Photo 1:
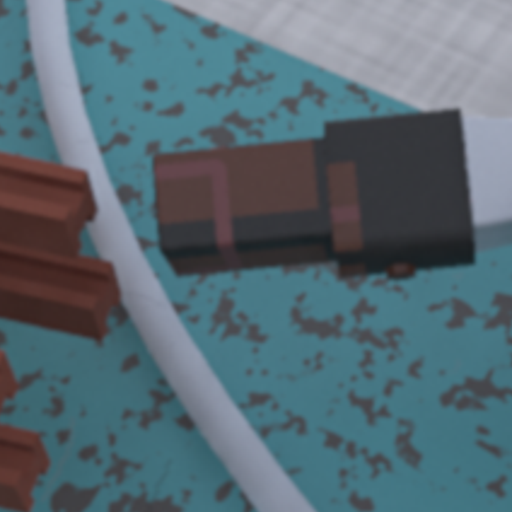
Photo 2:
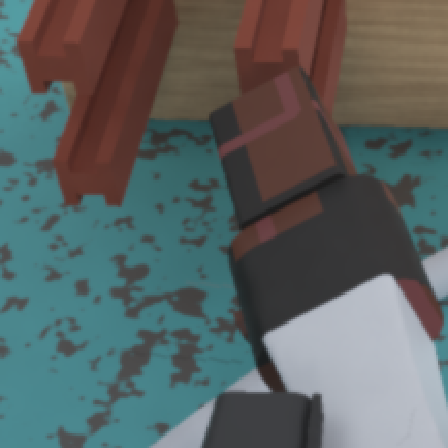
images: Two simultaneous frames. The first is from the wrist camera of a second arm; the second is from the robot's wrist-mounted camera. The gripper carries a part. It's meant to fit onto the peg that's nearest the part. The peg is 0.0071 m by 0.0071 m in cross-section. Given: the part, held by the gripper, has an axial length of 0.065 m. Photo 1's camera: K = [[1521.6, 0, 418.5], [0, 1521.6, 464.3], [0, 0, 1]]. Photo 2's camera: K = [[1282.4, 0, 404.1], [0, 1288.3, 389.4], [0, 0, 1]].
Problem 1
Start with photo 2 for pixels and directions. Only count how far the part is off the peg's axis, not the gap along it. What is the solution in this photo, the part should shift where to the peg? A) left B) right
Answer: A
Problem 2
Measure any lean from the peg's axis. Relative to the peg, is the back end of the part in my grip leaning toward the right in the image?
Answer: Yes
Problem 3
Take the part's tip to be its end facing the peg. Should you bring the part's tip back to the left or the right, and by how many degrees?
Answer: The right, 18°
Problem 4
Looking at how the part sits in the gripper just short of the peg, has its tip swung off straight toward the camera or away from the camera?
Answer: Its tip has swung 9° away from the camera.
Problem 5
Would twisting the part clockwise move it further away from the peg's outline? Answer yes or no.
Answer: No
